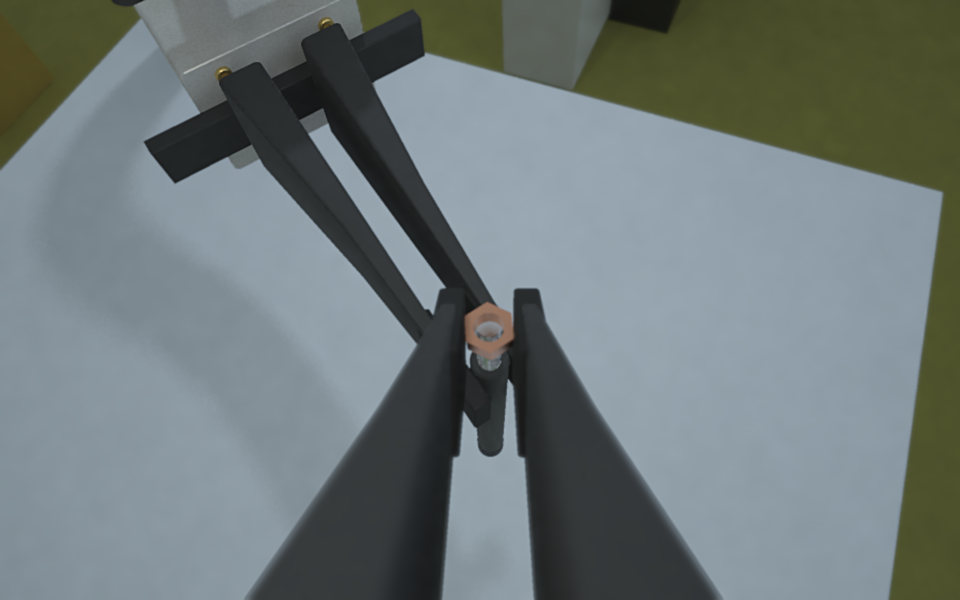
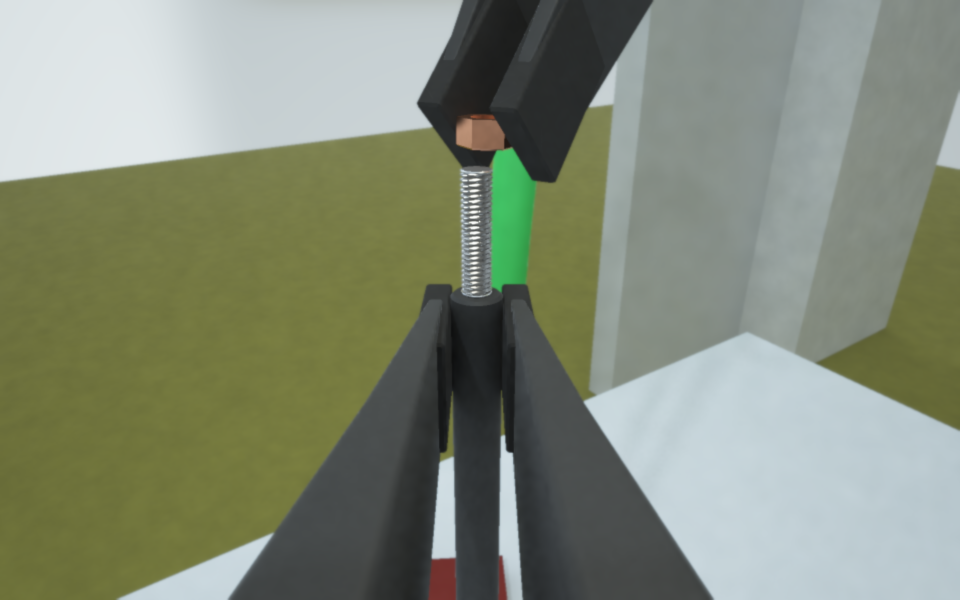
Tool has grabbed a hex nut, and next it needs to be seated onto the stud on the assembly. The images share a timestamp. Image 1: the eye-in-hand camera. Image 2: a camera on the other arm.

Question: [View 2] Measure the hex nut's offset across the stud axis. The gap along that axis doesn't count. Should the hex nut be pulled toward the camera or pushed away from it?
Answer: pulled
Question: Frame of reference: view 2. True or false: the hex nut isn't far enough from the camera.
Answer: False
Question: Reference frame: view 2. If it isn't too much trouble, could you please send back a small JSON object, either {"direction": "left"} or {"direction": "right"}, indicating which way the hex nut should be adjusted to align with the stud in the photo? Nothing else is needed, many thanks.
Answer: {"direction": "left"}
